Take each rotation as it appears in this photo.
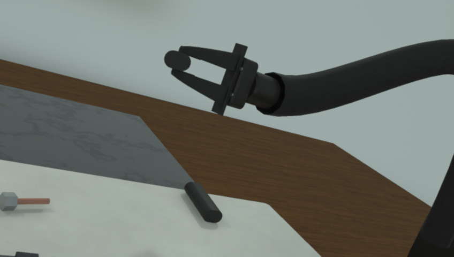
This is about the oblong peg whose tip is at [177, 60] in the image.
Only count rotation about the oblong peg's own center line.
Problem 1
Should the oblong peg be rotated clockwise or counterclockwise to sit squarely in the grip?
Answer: Clockwise

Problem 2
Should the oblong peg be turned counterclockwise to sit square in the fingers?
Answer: No
